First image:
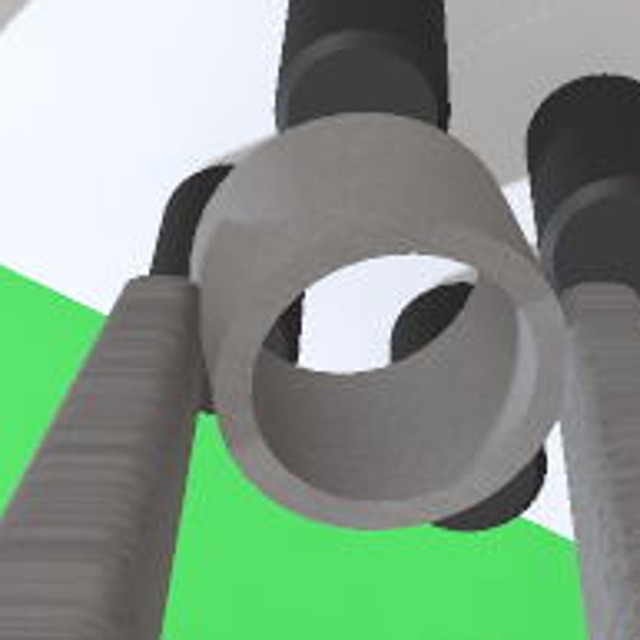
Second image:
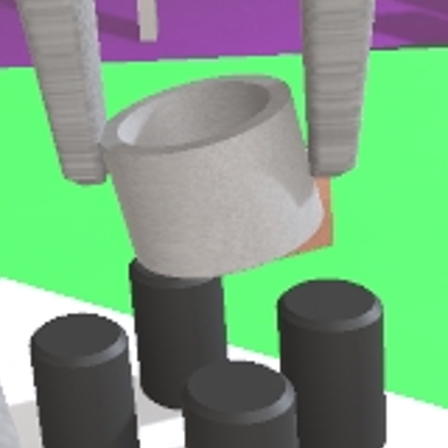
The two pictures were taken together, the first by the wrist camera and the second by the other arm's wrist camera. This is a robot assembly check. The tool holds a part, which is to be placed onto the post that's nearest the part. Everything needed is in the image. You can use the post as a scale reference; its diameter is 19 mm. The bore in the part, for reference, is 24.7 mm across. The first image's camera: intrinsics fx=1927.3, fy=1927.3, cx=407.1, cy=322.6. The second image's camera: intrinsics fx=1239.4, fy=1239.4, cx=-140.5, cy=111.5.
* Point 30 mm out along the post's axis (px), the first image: [356, 249]
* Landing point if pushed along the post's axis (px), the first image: [359, 135]
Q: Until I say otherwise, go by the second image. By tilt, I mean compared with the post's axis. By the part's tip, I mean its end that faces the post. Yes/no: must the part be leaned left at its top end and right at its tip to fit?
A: no
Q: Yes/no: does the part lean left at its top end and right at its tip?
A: yes
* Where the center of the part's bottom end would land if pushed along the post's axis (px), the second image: [237, 378]
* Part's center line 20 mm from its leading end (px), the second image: [195, 122]
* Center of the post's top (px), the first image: [362, 117]
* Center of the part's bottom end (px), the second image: [226, 231]
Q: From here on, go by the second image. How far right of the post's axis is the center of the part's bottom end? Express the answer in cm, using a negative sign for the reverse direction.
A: 0.04
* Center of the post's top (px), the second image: [236, 385]
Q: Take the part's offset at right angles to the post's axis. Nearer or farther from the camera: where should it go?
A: nearer
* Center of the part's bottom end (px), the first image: [354, 261]
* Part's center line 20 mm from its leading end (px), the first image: [391, 371]
